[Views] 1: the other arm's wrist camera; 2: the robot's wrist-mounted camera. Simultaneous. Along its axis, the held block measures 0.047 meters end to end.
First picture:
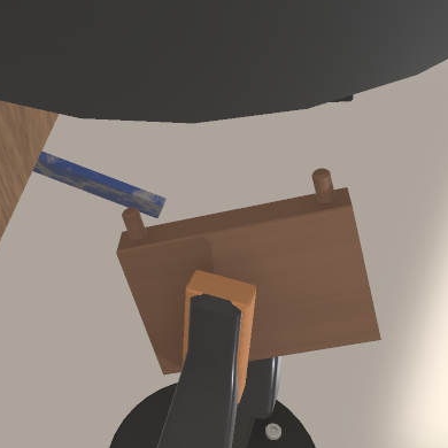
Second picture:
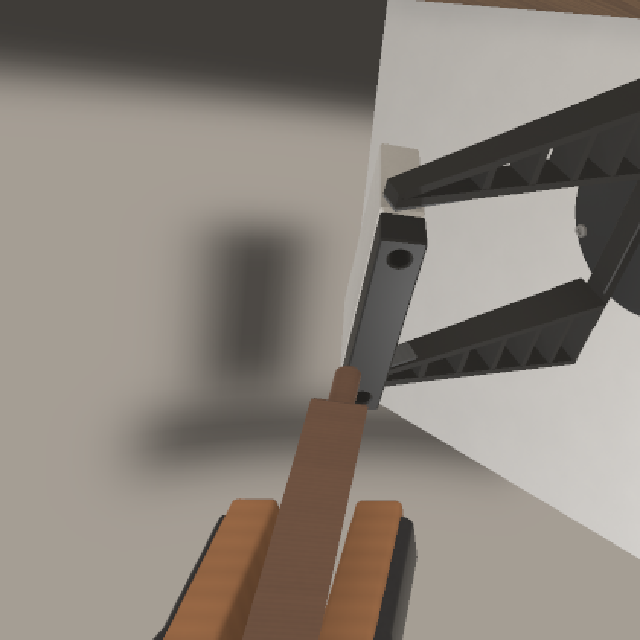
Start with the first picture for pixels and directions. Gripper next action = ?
Tilt the held block's tail end 12 degrees to the left and 8 degrees nearer to the camera, pivoting on its leading end. Turn it 3 degrees clockwise, as seen from its tail end. Move the held block 7 mm nearer to the camera. Then slide it straight in.
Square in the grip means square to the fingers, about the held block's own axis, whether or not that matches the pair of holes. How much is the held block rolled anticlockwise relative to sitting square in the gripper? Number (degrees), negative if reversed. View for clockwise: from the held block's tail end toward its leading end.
-16
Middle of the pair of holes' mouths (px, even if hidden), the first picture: (218, 101)
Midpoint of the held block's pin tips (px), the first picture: (222, 191)
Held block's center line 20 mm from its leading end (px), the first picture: (243, 261)
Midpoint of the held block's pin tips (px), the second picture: (339, 427)
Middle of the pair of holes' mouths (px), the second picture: (378, 334)
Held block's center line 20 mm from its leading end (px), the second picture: (310, 547)
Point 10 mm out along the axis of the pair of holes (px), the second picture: (378, 371)
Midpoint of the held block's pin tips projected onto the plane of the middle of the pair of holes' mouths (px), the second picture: (345, 332)
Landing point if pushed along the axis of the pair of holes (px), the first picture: (218, 92)
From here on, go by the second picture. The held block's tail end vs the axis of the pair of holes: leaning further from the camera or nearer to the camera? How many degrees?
11 degrees further
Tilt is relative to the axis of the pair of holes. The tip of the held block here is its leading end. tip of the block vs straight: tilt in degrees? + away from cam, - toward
-11°
